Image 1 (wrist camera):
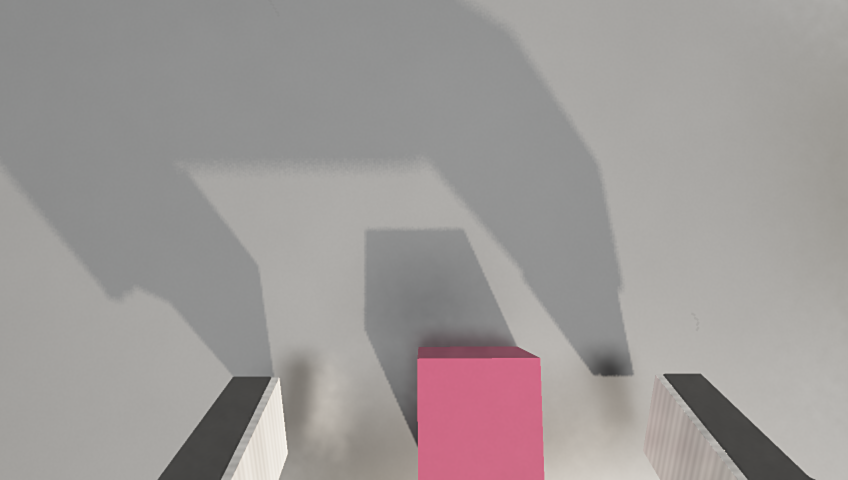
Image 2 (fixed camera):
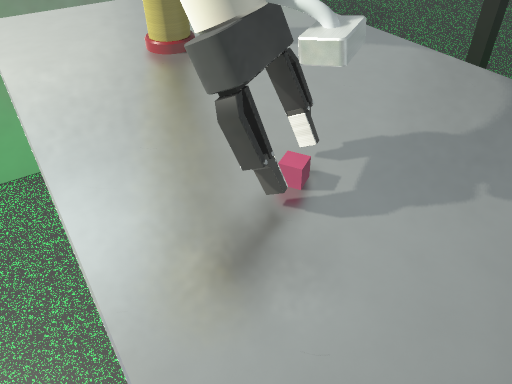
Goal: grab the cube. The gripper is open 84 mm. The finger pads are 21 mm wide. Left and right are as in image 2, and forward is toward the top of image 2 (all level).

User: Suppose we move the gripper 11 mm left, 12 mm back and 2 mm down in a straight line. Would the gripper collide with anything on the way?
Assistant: No.
